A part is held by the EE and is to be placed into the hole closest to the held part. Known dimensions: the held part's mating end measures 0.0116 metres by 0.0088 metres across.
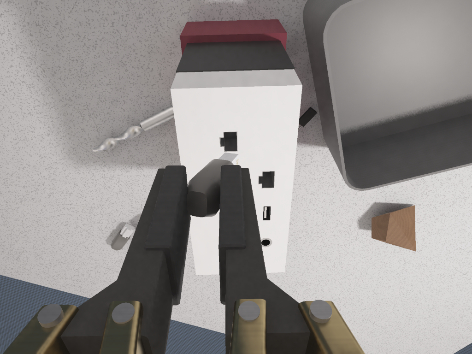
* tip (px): [231, 164]
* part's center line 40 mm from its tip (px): [201, 199]
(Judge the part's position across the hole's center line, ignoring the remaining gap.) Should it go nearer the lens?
No
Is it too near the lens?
Yes
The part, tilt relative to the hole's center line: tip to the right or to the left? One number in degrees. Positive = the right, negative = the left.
16
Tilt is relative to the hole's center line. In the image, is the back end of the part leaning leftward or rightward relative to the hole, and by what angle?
Leftward, 16°
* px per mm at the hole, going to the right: 1.8
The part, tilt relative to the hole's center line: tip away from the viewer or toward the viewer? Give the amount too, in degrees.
away, 14°
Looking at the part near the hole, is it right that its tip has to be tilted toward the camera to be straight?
Yes
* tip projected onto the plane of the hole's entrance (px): [230, 130]
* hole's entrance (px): [230, 141]
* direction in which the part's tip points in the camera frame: [0.26, -0.35, 0.90]
